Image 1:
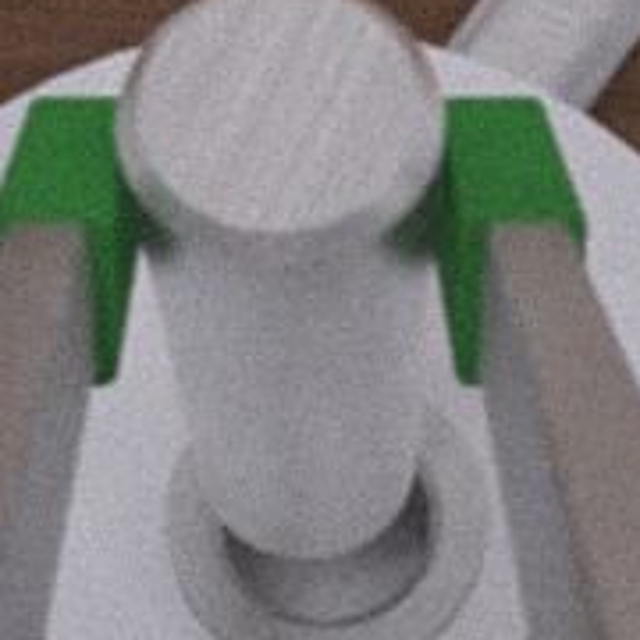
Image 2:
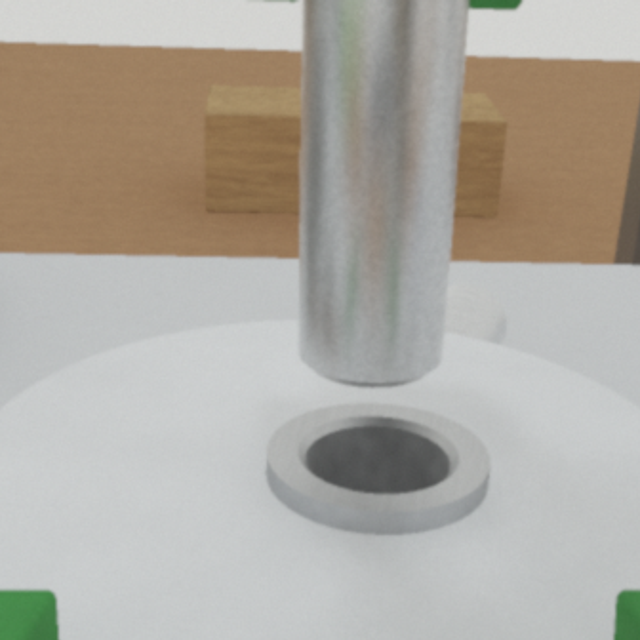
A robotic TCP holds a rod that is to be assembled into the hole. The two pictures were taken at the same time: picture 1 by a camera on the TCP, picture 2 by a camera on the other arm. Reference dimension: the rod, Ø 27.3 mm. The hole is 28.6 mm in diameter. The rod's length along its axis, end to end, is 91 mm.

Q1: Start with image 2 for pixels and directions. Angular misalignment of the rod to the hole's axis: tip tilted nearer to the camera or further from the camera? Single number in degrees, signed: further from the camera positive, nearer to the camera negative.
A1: -1
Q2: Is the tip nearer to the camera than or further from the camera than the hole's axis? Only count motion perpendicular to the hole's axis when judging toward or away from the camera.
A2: further
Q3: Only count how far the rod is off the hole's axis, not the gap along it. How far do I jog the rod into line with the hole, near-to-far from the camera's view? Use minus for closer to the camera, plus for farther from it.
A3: -2 mm
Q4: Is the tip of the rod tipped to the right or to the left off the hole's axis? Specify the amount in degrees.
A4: right, 1 deg
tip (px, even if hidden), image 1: (307, 460)
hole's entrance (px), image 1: (325, 516)
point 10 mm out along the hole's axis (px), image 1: (325, 496)
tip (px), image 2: (369, 362)
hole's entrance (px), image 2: (378, 452)
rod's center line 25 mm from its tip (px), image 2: (375, 234)
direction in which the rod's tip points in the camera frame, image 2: [-0.03, 0.88, 0.47]
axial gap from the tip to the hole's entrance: 19 mm
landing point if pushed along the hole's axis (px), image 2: (364, 448)
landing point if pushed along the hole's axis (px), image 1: (310, 500)
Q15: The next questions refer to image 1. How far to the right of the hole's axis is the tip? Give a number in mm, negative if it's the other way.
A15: -2
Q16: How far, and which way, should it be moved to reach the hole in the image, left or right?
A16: 2 mm right
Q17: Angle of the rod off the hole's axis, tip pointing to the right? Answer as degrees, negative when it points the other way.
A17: 0
